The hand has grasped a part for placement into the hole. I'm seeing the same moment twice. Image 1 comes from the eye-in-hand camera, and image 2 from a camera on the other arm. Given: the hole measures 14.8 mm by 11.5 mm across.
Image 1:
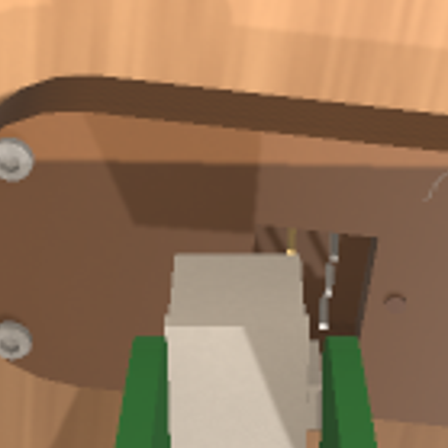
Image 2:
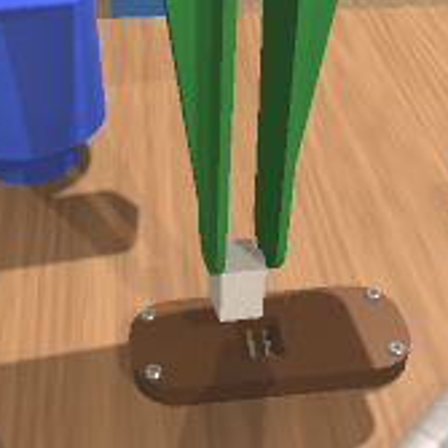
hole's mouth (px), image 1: [307, 293]
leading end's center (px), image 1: [237, 322]
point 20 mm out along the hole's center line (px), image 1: [302, 431]
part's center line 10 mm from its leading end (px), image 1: [237, 380]
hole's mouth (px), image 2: [259, 336]
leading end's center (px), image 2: [234, 304]
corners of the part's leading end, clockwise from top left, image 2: [207, 292], [247, 288], [262, 317], [220, 322]
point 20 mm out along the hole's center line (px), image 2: [262, 279]
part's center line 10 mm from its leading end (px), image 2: [235, 271]
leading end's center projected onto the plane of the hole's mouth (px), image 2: [233, 331]
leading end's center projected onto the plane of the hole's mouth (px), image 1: [243, 262]
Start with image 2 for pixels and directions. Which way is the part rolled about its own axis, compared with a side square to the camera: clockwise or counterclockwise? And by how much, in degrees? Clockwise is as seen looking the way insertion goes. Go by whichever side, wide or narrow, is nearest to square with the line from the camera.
counterclockwise, 16°
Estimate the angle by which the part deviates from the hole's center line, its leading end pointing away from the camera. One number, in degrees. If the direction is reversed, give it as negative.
-9
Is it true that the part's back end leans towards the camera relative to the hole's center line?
no
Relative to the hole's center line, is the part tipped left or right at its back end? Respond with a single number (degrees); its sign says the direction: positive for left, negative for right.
-1
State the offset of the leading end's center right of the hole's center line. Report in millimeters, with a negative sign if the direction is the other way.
-6.9
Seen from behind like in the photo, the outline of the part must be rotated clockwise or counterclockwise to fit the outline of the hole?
clockwise
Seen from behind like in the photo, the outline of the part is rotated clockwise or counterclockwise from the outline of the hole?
counterclockwise
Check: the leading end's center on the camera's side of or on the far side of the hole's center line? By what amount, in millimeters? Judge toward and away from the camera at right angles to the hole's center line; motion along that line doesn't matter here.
far side, 1.7 mm
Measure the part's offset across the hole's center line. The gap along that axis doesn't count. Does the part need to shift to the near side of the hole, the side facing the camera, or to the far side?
near
